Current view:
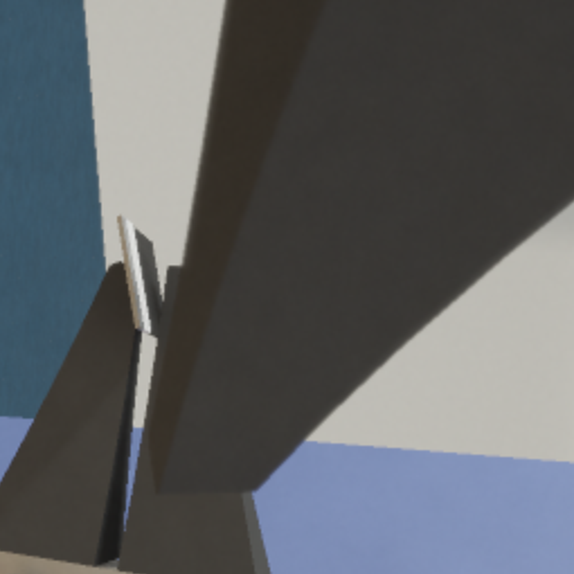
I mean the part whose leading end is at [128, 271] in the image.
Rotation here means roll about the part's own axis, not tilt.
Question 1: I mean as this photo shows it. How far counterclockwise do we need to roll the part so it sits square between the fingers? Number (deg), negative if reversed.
-17.1
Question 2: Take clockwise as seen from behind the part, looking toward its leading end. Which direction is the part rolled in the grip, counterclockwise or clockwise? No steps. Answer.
clockwise
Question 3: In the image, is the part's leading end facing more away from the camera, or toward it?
toward
